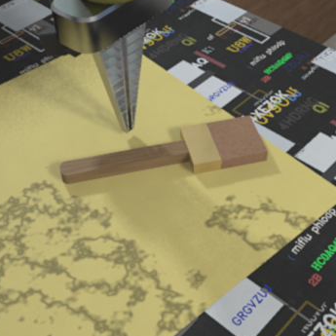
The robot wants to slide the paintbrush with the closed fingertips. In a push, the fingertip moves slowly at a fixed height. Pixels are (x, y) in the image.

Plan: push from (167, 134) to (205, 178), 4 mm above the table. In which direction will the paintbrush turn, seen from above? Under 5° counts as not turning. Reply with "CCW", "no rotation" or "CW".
CCW
